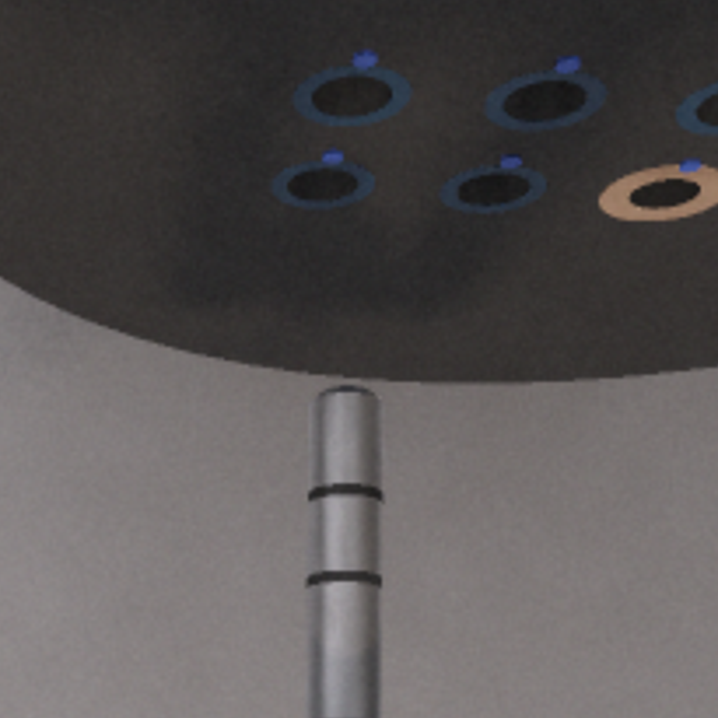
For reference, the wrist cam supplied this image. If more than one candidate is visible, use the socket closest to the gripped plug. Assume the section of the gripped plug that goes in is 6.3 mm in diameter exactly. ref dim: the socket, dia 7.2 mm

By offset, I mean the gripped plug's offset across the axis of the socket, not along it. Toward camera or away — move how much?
1.3 mm toward the camera.

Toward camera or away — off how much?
1.3 mm away from the camera.

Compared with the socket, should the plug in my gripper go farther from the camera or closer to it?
It should go closer to the camera.
